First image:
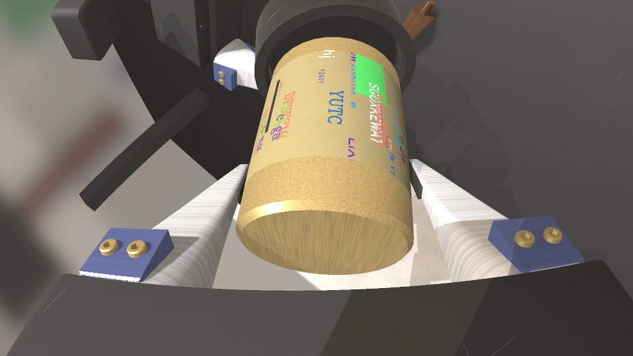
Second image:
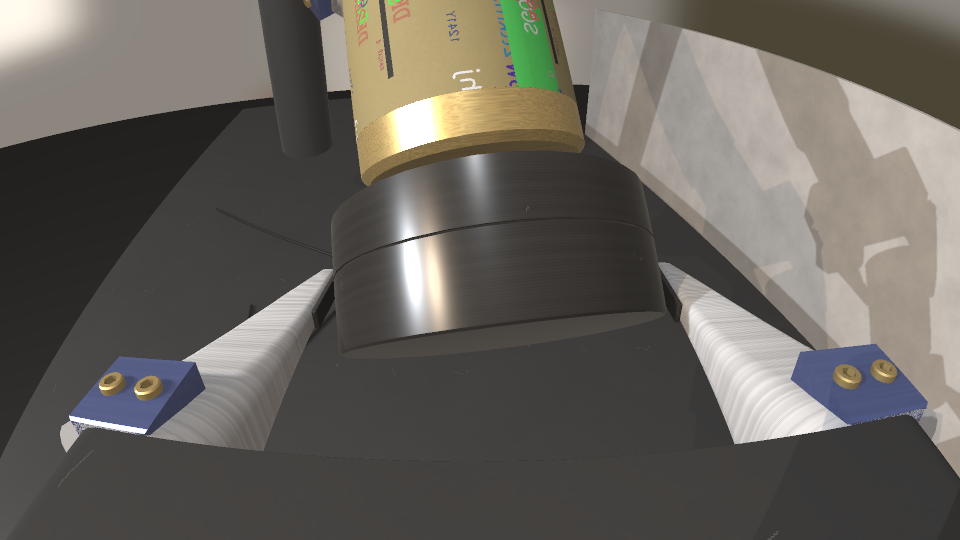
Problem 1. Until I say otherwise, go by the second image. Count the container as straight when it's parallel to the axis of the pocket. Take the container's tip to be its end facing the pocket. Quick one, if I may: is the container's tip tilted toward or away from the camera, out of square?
Away
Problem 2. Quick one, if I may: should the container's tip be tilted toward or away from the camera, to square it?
Toward
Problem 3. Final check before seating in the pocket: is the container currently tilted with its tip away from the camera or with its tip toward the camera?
It is tilted with its tip 11° away from the camera.
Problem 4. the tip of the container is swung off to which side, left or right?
right
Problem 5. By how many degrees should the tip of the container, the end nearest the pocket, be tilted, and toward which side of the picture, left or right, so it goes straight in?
2° to the left
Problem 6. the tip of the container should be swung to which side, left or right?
left
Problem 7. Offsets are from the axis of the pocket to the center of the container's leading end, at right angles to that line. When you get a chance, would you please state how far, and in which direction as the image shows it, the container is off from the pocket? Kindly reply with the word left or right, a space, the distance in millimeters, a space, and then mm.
left 1.8 mm
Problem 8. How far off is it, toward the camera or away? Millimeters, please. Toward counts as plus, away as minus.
+2.8 mm
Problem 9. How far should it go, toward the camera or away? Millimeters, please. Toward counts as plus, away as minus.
-2.8 mm
